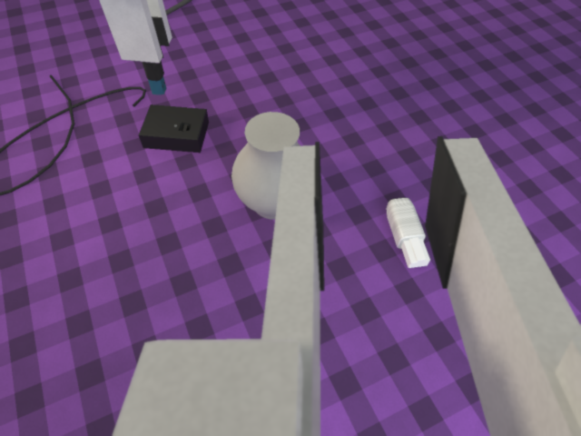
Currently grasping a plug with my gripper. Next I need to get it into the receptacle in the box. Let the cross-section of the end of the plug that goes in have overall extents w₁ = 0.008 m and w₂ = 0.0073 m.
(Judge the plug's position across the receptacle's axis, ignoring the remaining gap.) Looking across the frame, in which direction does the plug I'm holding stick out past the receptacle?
To the left.
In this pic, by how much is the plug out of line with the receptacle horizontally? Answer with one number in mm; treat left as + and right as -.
+9.9 mm
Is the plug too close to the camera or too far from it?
Too far
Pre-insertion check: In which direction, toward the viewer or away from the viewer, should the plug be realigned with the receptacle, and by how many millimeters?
Toward the viewer, 4.8 mm
